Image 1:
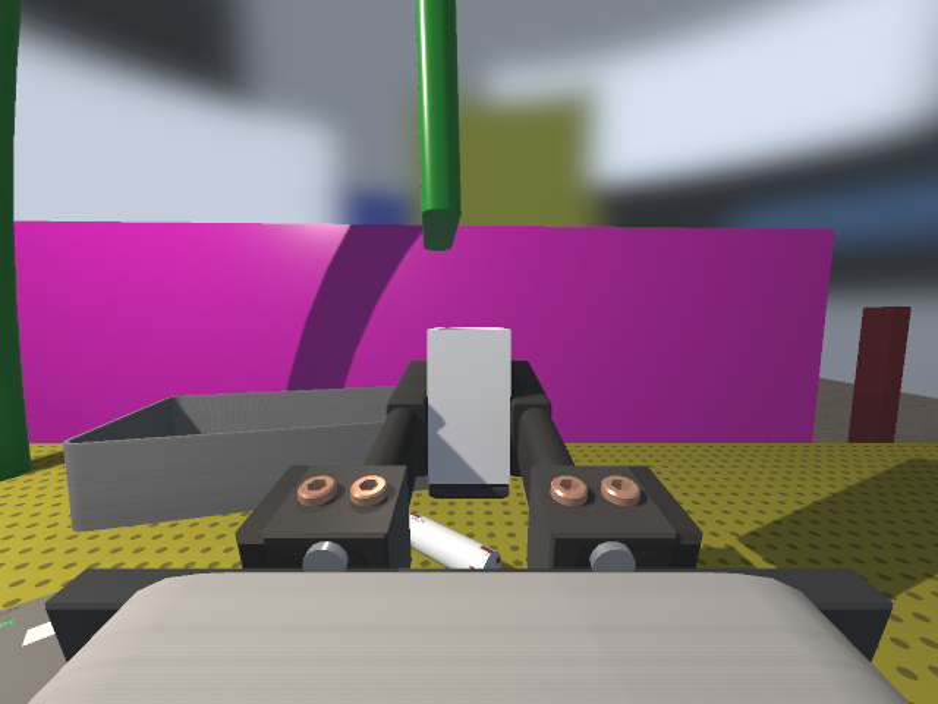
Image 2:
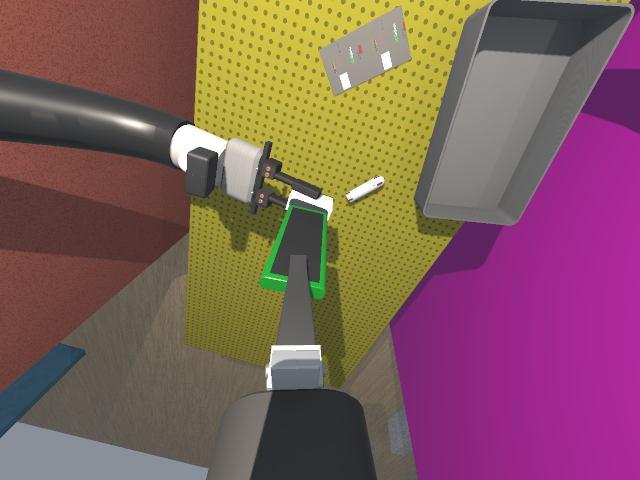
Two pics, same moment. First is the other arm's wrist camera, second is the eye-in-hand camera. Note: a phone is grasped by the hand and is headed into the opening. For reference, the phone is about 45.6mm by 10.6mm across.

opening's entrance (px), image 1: (468, 327)
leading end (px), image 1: (439, 234)
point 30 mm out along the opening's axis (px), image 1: (468, 233)
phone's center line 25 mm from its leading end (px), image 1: (437, 154)
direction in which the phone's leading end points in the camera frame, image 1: [0.02, 1.00, 0.05]
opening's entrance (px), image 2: (308, 209)
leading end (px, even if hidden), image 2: (307, 213)
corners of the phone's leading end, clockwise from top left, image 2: (289, 204), (327, 213), (325, 221), (287, 212)
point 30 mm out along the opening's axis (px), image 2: (305, 220)
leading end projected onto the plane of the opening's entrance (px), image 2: (310, 203)
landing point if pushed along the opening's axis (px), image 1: (440, 327)

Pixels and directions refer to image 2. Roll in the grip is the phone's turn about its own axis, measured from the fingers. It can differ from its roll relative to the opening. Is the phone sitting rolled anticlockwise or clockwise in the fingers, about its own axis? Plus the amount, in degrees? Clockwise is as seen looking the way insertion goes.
clockwise, 9°

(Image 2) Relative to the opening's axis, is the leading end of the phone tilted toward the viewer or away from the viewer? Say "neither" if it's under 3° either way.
neither

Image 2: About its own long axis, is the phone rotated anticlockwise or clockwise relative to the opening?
anticlockwise

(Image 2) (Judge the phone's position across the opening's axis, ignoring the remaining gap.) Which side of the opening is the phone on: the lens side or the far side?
the lens side

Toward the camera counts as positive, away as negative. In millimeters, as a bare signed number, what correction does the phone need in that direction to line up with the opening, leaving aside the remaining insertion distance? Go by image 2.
-9.4
